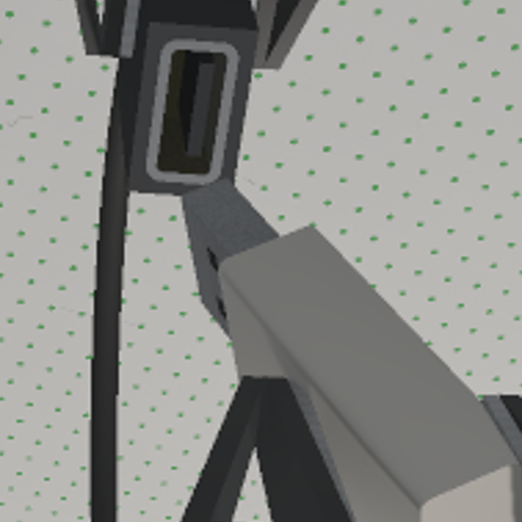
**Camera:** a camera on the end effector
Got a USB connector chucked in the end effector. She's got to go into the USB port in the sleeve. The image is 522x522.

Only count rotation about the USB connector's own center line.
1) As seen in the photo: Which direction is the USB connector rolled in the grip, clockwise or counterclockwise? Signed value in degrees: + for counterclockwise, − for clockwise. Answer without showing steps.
17.9
